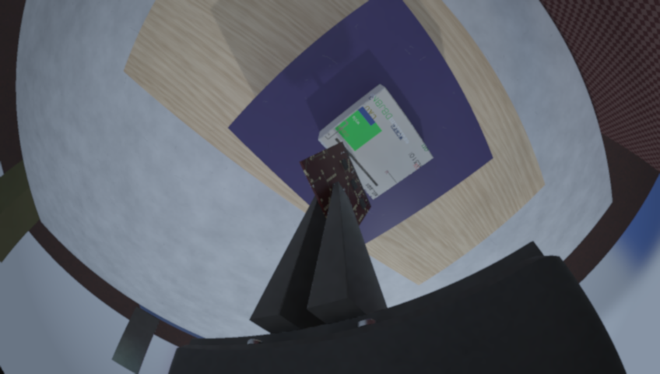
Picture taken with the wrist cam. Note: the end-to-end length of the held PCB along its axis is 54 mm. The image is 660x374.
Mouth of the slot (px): [357, 163]
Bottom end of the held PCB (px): [356, 174]
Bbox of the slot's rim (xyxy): [334, 137, 378, 186]
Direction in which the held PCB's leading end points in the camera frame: [0.40, -0.32, 0.86]
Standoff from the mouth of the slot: 12 mm
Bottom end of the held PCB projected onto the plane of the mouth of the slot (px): [355, 166]
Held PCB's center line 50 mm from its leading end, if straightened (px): [364, 221]
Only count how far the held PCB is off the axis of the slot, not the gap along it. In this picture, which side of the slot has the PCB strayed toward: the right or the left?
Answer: It has strayed toward the left.
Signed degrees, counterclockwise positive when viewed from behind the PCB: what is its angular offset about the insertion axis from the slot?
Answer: -11.4
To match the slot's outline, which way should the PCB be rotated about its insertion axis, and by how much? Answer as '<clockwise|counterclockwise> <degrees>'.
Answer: counterclockwise 11.4
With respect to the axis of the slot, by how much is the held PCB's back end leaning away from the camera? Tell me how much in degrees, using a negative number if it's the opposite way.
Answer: -14.7
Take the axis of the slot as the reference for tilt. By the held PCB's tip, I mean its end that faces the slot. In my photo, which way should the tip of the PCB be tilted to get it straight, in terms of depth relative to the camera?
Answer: Toward the camera
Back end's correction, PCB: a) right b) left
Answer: a
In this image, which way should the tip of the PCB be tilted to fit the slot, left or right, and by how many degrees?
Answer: Left, 20.7 degrees
